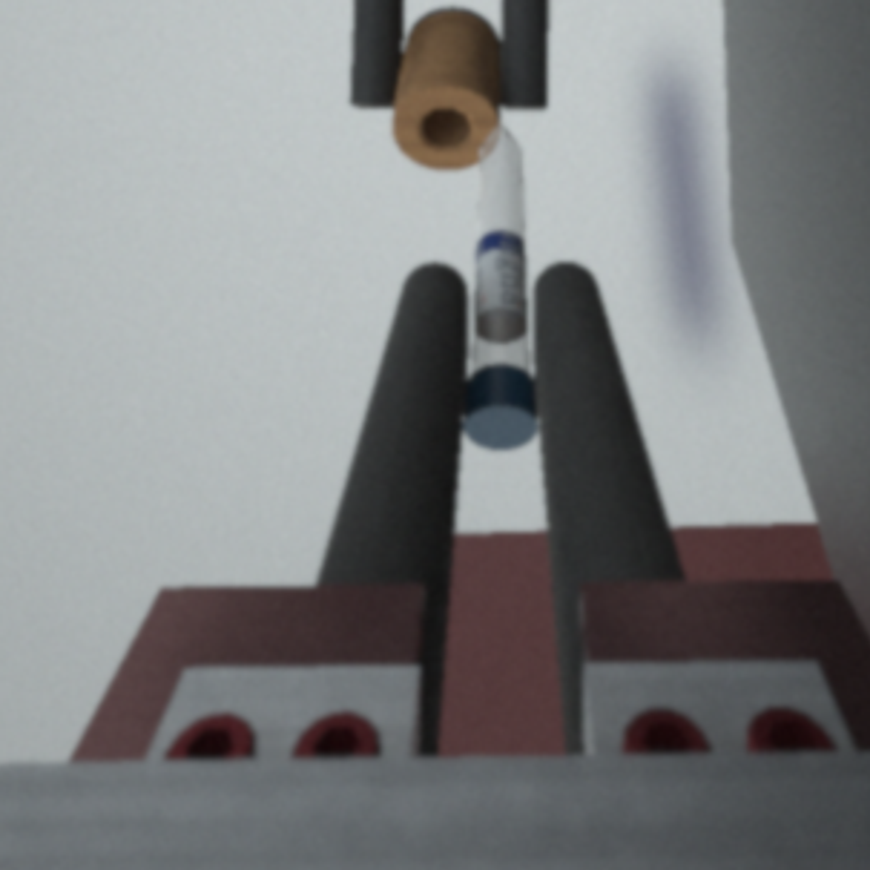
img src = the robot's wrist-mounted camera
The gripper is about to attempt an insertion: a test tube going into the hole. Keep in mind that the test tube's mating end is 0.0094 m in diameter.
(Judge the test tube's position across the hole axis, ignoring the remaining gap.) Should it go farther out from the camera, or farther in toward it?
Farther out from the camera, 3 mm.
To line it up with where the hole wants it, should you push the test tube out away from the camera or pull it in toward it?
Push out
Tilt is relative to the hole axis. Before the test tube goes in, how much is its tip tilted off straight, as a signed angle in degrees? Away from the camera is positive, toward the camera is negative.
-2°
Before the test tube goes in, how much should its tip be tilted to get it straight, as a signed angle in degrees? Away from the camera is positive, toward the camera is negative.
+2°
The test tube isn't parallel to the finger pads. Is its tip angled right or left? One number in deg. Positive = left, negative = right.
0
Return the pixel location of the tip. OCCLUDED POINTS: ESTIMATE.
[500, 128]
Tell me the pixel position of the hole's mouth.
[446, 129]
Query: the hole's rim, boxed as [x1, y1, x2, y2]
[421, 109, 471, 149]
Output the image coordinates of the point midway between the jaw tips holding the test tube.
[500, 321]
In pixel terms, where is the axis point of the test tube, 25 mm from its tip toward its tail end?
[500, 210]
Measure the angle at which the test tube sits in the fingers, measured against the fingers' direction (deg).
28°
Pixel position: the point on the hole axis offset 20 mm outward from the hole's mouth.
[441, 190]
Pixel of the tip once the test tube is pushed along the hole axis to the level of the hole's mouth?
[500, 122]
